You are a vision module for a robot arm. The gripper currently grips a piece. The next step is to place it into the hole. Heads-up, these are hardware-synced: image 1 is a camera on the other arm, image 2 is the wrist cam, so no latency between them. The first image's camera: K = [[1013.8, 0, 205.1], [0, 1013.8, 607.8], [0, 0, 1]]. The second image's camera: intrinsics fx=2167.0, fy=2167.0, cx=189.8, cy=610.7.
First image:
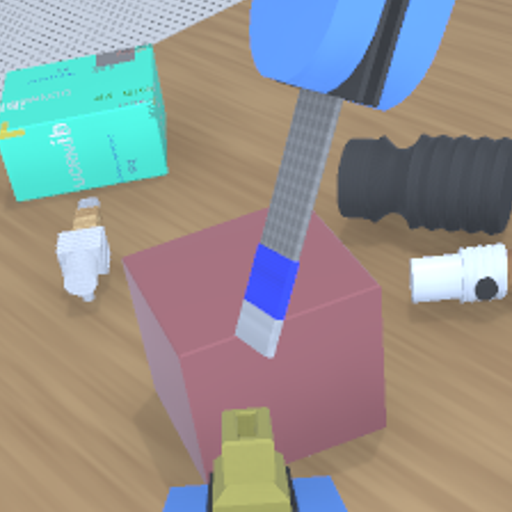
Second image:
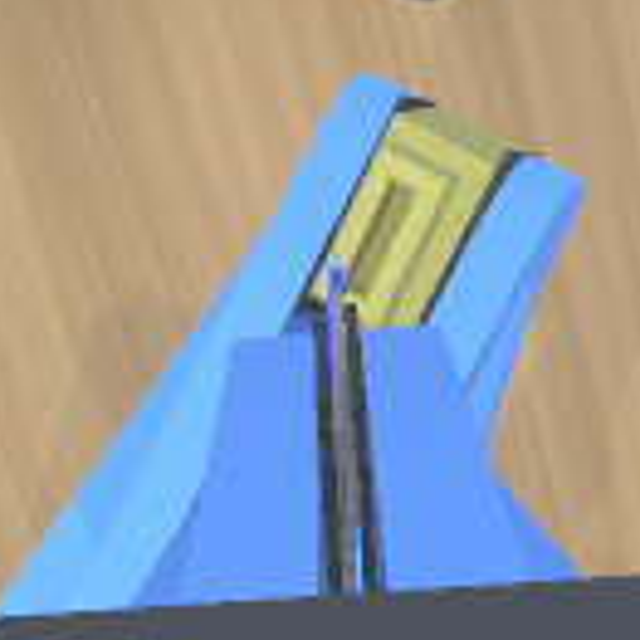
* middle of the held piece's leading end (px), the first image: x=253, y=346
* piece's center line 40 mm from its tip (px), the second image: x=347, y=495
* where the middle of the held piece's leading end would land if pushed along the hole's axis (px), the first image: x=258, y=432

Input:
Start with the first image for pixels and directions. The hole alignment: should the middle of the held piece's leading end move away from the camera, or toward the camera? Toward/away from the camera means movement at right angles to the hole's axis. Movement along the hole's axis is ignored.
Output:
away
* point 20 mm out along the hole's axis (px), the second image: x=298, y=269
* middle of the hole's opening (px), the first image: x=246, y=423
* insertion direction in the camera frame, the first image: [0.08, 0.88, 0.47]

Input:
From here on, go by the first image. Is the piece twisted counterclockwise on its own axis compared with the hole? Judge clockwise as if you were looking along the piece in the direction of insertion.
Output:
yes
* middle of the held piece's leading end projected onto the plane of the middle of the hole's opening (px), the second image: x=371, y=291
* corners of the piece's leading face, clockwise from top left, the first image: x=234, y=334, x=242, y=335, x=273, y=358, x=264, y=356
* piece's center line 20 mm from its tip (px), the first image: x=306, y=150
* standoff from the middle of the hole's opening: 10 mm
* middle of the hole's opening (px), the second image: x=376, y=239

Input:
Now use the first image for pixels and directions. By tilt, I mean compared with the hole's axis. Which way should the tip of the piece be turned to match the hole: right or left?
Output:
Right

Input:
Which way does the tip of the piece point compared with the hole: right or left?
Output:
Left
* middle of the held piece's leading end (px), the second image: x=334, y=307

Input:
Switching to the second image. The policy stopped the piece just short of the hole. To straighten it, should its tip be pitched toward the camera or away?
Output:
Its tip should be pitched toward the camera.
